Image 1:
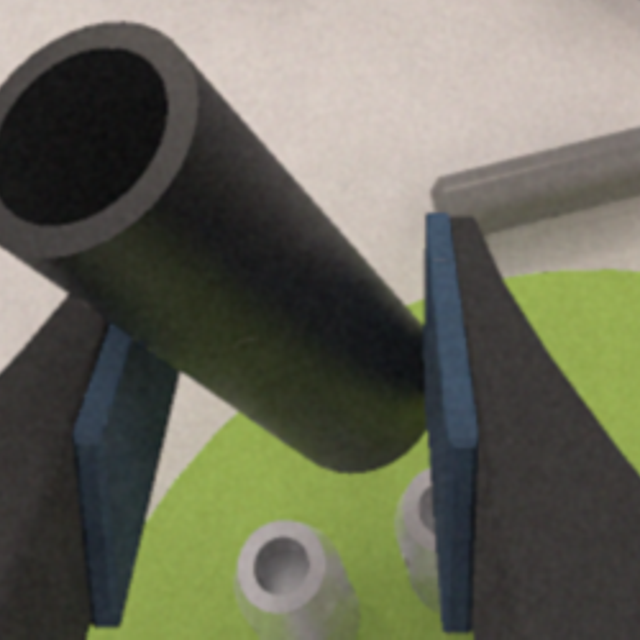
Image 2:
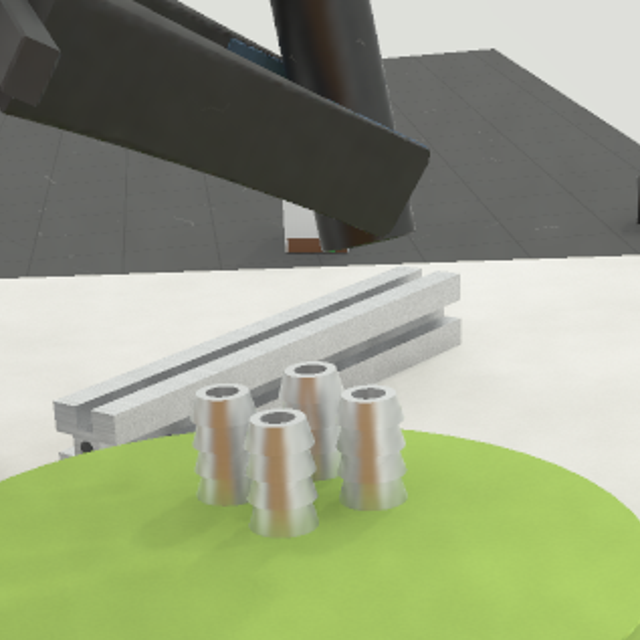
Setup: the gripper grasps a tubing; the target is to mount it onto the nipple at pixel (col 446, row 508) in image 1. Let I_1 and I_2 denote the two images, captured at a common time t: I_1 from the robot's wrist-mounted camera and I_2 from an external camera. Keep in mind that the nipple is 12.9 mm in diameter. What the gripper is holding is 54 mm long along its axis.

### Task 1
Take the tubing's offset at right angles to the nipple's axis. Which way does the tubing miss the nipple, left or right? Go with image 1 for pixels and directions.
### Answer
left

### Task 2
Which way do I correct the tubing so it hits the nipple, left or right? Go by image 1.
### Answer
right

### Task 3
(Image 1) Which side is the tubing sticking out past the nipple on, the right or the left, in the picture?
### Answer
left

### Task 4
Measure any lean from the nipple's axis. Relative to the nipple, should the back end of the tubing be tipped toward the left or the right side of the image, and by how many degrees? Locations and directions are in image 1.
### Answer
Toward the right side, 14 degrees

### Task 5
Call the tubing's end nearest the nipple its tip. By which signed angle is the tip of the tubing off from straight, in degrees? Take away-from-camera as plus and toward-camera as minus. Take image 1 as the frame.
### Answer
+3°

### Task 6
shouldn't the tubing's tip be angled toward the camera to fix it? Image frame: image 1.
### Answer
yes

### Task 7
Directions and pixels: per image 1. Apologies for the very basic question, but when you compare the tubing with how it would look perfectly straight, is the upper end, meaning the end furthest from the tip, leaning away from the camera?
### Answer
No

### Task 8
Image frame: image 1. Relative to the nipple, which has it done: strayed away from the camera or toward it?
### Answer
away

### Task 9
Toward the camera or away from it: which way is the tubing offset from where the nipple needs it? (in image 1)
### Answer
Away
